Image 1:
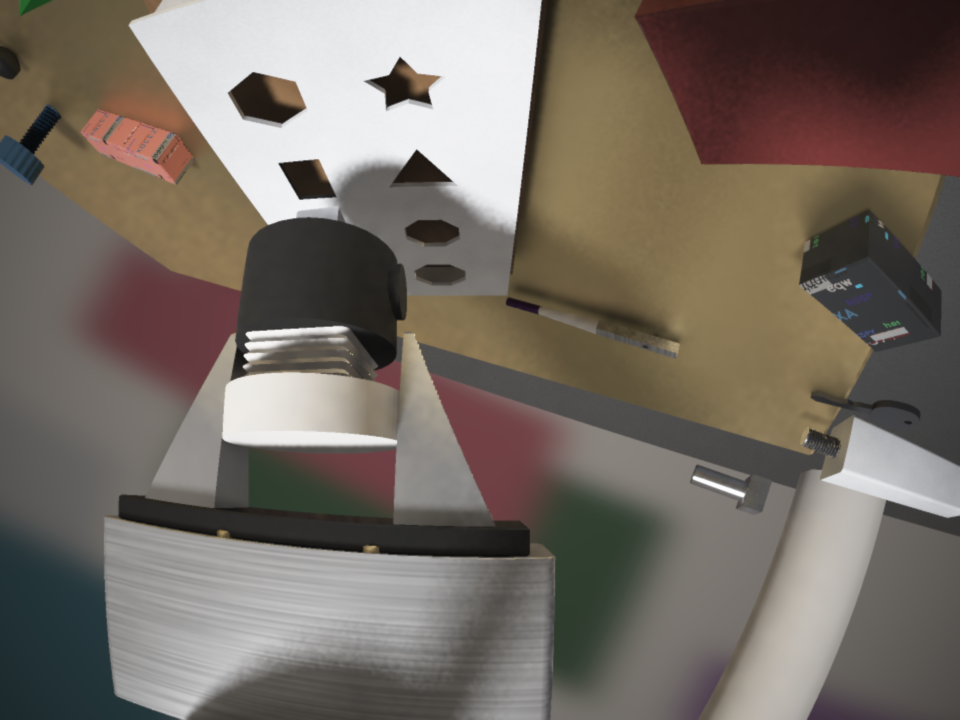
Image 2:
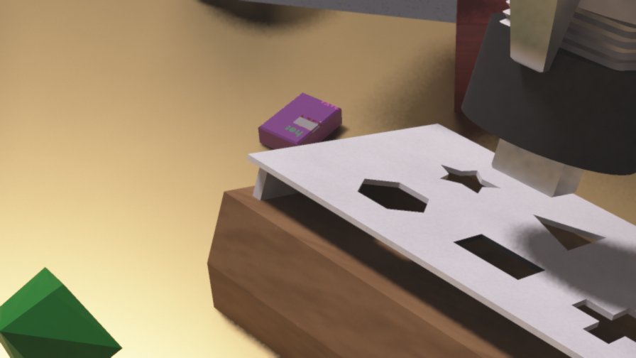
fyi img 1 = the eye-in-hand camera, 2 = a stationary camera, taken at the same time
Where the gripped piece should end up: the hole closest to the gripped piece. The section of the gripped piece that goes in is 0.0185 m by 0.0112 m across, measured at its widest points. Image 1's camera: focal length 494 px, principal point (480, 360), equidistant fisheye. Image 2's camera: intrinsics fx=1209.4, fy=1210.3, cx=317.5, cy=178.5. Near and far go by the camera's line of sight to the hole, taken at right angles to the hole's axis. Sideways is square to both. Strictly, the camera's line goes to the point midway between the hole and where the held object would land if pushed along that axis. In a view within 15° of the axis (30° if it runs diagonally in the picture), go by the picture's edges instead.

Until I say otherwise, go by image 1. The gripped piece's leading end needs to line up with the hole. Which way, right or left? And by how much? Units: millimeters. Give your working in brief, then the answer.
Tip at (327, 225), hole at (308, 180)
Gap along the axis ≈ 17.8 mm
Pushed straight in, it lands at (336, 172)
Its miss has a component of 26.2 px right
Scale that way ≈ 3.4 px/mm
Offset = 26.2 / 3.4 = 7.7 mm
So: 7.7 mm left
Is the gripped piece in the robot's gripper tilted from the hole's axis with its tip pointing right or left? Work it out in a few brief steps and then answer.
Tip at (327, 225)
50 mm back along its center line: (314, 412)
If it were straight, that would be at (306, 412)
The difference has a component of 8.2 px right
At about 4.17 px/mm, that's 8.2 / 4.17 = 2.0 mm
Its tail end leans asin(2.0 / 50) = 2° that way, so its tip points left
So: left
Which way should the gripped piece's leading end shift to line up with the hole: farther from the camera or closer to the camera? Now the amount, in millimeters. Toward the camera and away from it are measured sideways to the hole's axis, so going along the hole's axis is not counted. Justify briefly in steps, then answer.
Image 1: tip at (327, 225), hole at (308, 180)
Image 2: tip at (532, 180), hole at (499, 256)
Let g be the gap along the axis, d the offset away from image 1's camera, and s the offset to the right in image 1
s ≈ 7.7 mm
In image 1 it looks 11.1 mm out along the axis: 0.83 g + 0.56 d - 0.02 s = 11.1
In image 2 it looks 20.2 mm out along the axis: 0.92 g - 0.3 d + 0.25 s = 20.2
Solving: g = 17.8 mm, d = -6.3 mm
So: 6.3 mm farther
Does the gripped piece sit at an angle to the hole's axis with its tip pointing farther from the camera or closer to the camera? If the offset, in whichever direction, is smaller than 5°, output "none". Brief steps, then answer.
Tip at (327, 225)
50 mm back along its center line: (314, 412)
If it were straight, that would be at (306, 412)
The difference has a component of 1.1 px closer to the camera
At about 0.6 px/mm, that's 1.1 / 0.6 = 1.8 mm
Its tail end leans asin(1.8 / 50) = 2° that way, so its tip points farther from the camera
So: none
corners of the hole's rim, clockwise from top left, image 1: (277, 162), (319, 158), (336, 197), (299, 200)
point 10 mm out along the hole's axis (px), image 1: (302, 209)
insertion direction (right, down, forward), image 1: [0.01, -0.97, 0.26]
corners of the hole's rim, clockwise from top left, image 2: (452, 242), (481, 233), (545, 270), (517, 280)
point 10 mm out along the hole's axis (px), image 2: (511, 219)
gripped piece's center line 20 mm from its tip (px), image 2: (559, 104)
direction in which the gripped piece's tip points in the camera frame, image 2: [-0.26, 0.91, 0.32]
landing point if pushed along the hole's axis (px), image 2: (510, 244)
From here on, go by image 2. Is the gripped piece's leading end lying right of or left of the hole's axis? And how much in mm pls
1.8 mm right
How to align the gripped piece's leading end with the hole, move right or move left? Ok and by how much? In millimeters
1.8 mm left
